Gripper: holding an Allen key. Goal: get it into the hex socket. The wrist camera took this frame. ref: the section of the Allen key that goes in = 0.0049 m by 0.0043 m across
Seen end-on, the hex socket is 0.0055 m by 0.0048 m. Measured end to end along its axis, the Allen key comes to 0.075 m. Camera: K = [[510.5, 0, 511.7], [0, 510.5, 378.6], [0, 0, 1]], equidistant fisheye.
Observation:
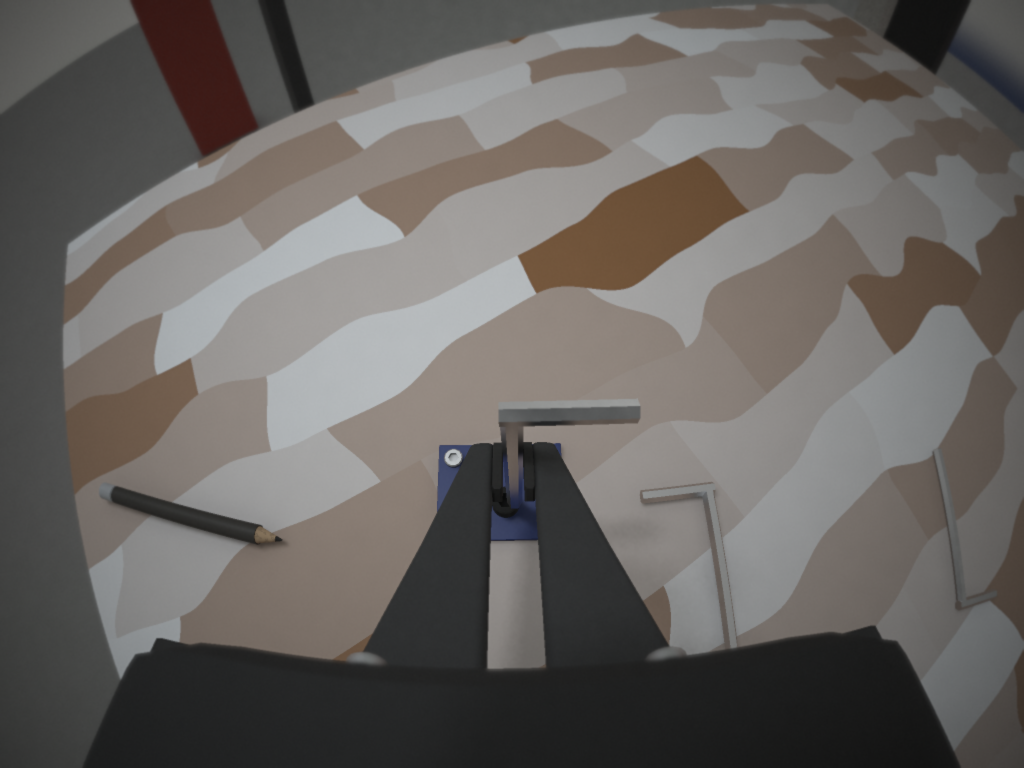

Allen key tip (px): (514, 502)
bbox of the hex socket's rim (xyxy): [497, 492, 513, 506]
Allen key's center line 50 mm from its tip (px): (512, 451)
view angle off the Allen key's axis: 14°
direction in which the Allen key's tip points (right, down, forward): [0.01, 0.46, 0.89]
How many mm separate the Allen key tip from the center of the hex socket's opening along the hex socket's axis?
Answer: Hard to tell from nearly end-on: probably 0 to 13 mm. A look from the side would settle it.
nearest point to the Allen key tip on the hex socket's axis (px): (505, 498)
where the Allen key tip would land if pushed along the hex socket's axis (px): (514, 503)
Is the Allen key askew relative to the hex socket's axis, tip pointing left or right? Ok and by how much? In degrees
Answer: 0°
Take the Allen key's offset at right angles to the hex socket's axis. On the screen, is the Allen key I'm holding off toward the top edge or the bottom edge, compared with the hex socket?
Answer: bottom
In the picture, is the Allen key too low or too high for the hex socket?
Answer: It's too low in the picture.
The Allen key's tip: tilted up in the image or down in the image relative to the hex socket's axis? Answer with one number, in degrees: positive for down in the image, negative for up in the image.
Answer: 0
